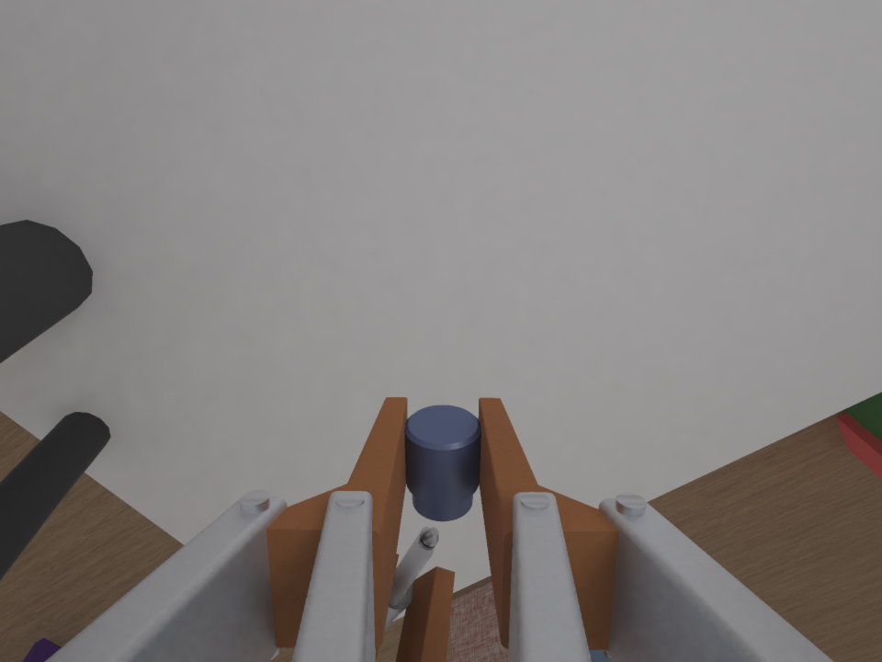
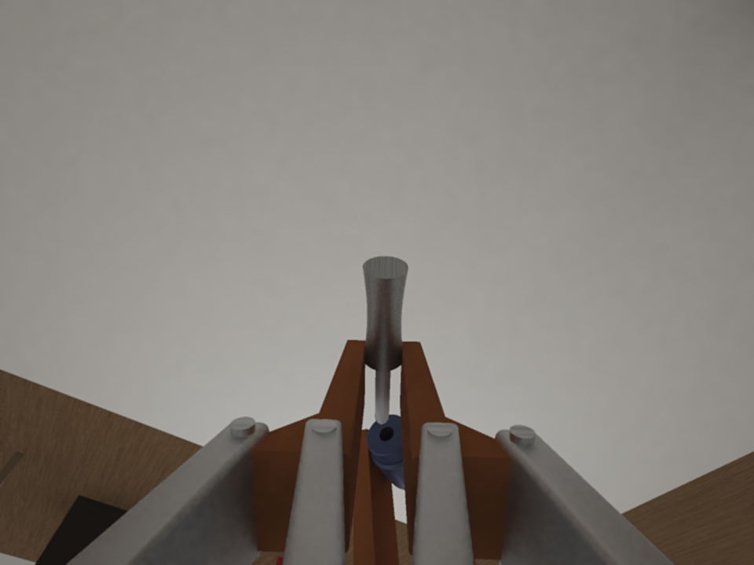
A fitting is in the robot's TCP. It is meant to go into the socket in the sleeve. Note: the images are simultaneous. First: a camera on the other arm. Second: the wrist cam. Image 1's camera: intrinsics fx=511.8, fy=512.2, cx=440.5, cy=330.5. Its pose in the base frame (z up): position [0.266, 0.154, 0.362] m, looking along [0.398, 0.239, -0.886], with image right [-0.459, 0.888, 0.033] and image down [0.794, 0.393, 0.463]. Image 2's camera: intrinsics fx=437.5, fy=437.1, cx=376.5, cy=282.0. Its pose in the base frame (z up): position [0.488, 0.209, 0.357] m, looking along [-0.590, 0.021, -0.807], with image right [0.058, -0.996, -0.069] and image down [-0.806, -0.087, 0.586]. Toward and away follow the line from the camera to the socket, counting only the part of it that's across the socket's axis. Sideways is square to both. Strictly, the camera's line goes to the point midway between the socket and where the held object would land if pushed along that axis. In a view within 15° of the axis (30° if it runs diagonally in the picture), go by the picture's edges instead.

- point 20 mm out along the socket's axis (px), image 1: x=442, y=556
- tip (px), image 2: x=381, y=422
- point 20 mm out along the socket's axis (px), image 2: x=362, y=402
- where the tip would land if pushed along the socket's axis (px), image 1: x=434, y=504

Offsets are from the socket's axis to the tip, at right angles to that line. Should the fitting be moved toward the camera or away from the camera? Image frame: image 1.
away from the camera

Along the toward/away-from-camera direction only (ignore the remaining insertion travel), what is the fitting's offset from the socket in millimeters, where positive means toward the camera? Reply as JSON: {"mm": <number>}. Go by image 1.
{"mm": 2}

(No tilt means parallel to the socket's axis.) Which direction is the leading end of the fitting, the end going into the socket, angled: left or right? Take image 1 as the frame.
right

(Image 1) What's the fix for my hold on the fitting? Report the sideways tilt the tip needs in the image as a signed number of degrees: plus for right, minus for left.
-24°
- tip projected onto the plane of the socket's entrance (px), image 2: x=392, y=436
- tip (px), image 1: x=434, y=531
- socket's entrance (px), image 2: x=386, y=433
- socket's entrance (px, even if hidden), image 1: x=442, y=500
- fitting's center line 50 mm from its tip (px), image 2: x=384, y=298
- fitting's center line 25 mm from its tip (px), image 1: x=399, y=582

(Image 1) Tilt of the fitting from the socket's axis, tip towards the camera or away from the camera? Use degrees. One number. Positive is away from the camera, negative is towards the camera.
-8
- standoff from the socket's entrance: 9 mm
